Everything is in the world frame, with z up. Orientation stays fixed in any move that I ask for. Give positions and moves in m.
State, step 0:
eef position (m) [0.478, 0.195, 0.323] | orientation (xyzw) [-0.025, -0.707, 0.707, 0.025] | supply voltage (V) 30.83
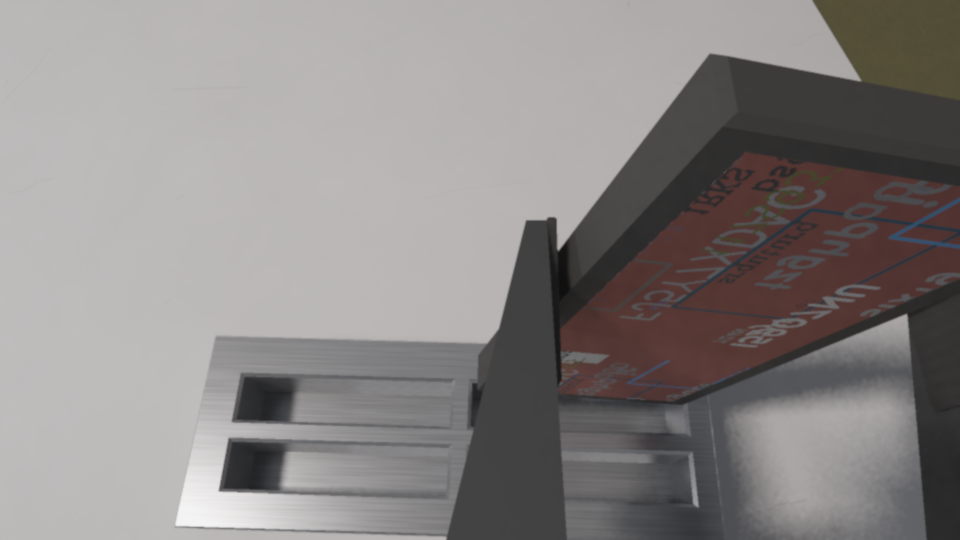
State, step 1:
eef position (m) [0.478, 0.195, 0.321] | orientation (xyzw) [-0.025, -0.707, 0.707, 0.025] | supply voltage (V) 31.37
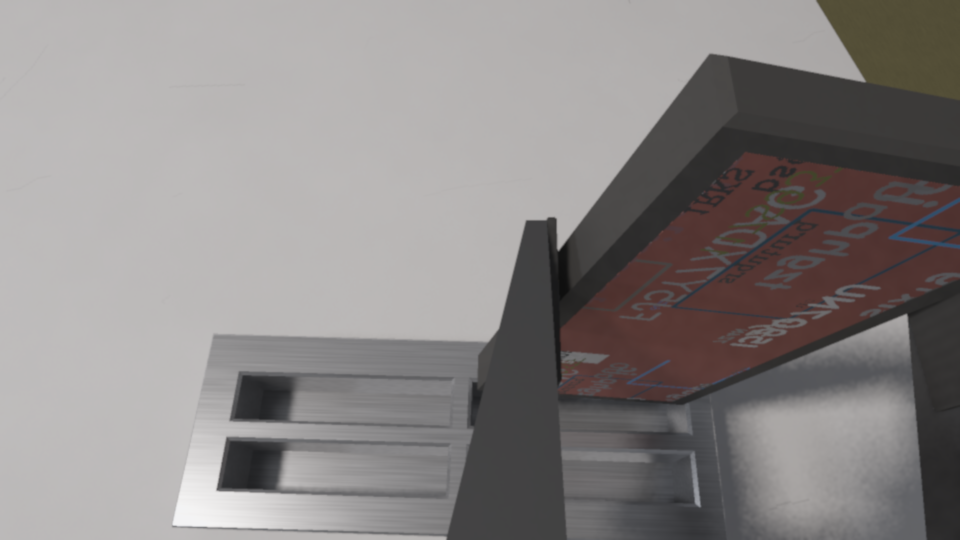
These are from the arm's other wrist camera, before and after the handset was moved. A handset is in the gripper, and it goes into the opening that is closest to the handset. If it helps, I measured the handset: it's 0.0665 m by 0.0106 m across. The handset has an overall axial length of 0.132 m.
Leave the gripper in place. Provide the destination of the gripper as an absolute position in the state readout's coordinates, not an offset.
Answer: [0.478, 0.195, 0.321]

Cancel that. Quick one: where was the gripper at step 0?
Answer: [0.478, 0.195, 0.323]

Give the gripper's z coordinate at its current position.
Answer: 0.321 m
